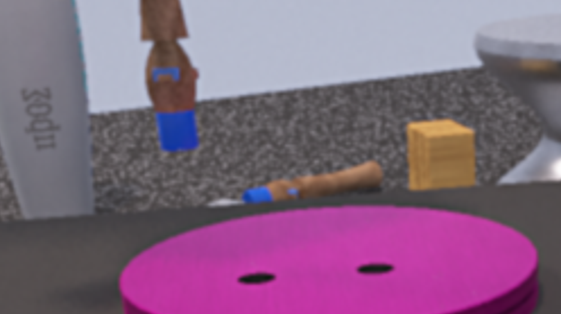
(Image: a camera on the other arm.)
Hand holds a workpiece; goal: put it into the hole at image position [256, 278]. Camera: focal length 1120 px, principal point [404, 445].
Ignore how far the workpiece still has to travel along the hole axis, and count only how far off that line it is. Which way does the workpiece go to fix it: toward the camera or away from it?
Toward the camera, 20.0 mm.
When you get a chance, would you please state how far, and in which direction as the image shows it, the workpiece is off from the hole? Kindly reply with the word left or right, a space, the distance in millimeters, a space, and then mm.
left 15.2 mm
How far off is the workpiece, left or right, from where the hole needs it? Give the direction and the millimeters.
15.2 mm left
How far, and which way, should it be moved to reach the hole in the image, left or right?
15.2 mm right
